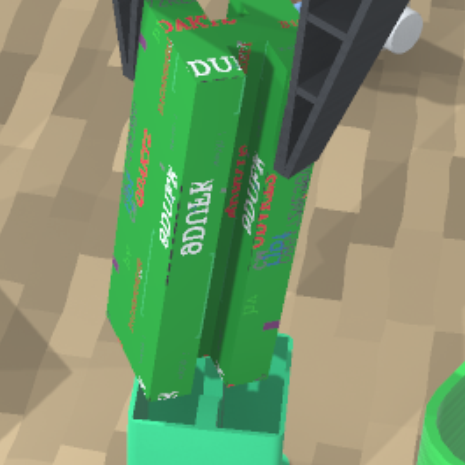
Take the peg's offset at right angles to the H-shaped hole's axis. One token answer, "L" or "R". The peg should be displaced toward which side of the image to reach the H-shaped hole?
R
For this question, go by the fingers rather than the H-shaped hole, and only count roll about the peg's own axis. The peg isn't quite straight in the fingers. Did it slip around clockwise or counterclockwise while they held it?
It slipped around clockwise, 27 degrees.
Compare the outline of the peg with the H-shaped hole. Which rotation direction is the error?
Counterclockwise
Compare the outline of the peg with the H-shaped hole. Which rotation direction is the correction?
Clockwise
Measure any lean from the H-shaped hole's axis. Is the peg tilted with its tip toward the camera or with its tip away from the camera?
It's tilted 3° with its tip away from the camera.
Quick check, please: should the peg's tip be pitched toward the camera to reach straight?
Yes
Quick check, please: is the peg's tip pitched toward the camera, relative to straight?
No
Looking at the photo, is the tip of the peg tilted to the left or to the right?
To the left.
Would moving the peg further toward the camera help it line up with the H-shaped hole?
Yes
